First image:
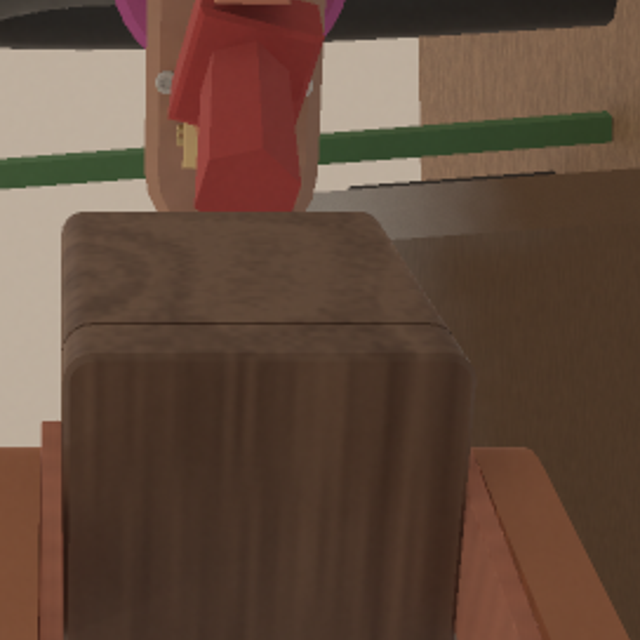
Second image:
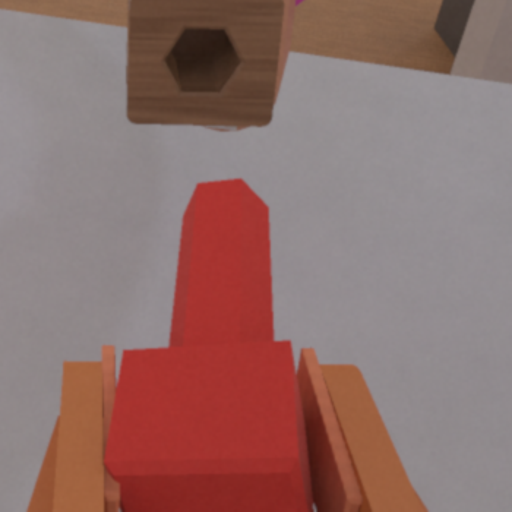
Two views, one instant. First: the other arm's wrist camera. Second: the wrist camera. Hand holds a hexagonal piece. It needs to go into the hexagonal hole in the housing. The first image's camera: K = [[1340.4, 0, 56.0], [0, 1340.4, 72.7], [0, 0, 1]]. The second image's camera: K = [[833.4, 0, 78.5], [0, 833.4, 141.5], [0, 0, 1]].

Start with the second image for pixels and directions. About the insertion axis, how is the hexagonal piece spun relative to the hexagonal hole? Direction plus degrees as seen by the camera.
CCW 14°
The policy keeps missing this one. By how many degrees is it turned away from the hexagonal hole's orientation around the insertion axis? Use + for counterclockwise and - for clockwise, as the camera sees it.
14°
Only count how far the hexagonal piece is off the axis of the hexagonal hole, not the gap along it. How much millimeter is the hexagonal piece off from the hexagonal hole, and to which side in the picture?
3 mm to the left
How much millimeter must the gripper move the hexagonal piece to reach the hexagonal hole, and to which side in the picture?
3 mm to the right
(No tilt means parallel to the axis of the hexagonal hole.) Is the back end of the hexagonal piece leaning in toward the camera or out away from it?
away
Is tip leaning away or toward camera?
toward
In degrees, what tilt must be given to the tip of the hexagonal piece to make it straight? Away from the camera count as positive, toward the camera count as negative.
+5°
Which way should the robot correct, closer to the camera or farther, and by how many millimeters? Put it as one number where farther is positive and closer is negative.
-9 mm
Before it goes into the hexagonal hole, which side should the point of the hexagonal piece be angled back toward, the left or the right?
It should be angled back toward the left.
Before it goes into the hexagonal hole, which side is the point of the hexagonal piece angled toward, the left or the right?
It's angled toward the right.
